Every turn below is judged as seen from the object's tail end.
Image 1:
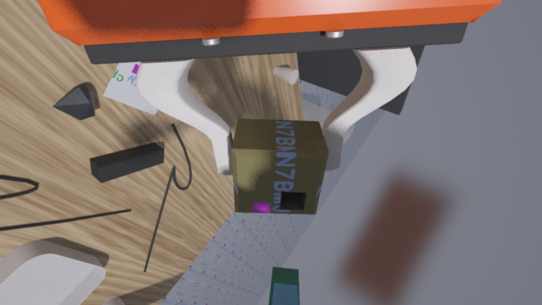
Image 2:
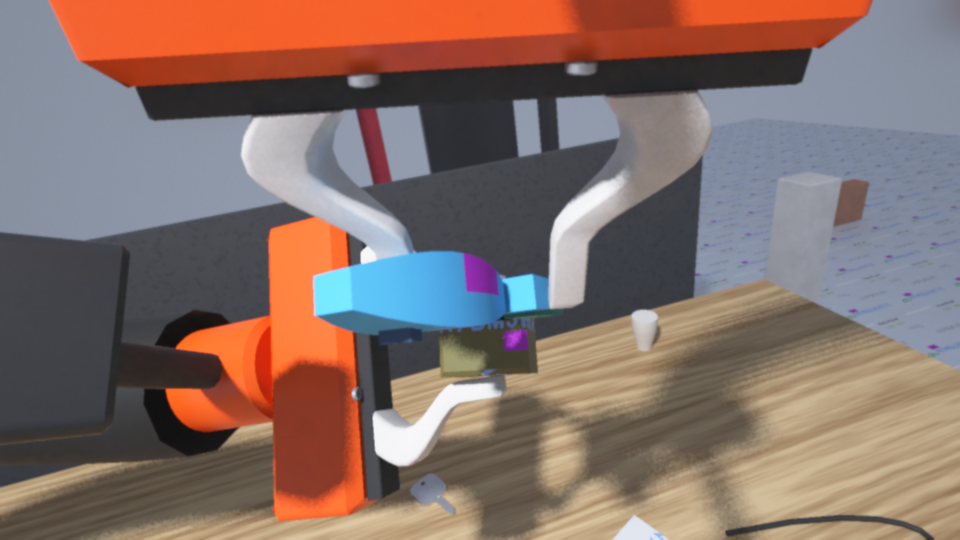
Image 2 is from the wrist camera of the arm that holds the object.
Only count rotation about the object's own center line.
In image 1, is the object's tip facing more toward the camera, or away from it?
away

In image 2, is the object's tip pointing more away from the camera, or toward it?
away
